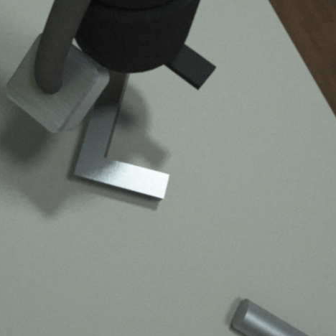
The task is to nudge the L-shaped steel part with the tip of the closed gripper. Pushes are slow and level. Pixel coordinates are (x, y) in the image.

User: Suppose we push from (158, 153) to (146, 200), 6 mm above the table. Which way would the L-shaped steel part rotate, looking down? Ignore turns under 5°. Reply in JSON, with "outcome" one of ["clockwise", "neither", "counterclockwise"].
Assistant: {"outcome": "clockwise"}
